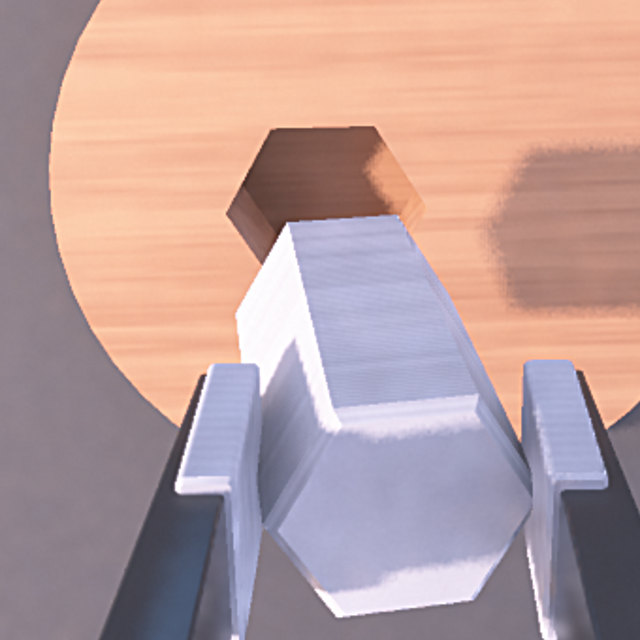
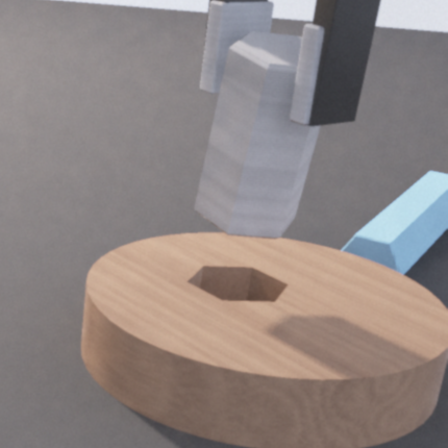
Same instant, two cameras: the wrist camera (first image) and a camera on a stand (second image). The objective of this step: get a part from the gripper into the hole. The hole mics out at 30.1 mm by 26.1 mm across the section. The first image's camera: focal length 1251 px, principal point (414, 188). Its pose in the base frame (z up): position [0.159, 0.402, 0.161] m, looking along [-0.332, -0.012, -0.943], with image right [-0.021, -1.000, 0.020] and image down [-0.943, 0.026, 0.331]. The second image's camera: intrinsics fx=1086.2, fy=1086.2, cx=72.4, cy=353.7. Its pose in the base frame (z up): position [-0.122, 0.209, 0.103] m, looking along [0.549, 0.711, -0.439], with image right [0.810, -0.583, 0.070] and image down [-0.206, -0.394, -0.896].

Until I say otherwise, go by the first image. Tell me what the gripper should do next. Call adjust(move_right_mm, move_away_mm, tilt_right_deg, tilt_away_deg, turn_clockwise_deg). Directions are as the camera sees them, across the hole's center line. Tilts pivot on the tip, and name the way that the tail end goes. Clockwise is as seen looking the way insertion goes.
adjust(-3.6, -4.3, -10, -1, -1)
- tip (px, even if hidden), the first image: (343, 300)
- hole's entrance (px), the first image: (326, 211)
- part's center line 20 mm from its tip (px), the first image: (365, 375)
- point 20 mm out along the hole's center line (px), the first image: (319, 263)
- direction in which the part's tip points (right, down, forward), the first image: [-0.19, -0.36, 0.91]
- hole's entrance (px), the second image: (237, 283)
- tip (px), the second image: (243, 217)
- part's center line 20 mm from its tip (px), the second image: (260, 150)
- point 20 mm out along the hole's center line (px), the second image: (247, 217)
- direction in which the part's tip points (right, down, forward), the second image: [-0.13, 0.81, 0.58]
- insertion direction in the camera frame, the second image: [-0.07, 0.90, 0.44]
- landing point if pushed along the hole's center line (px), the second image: (233, 289)
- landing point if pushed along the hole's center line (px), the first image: (348, 240)
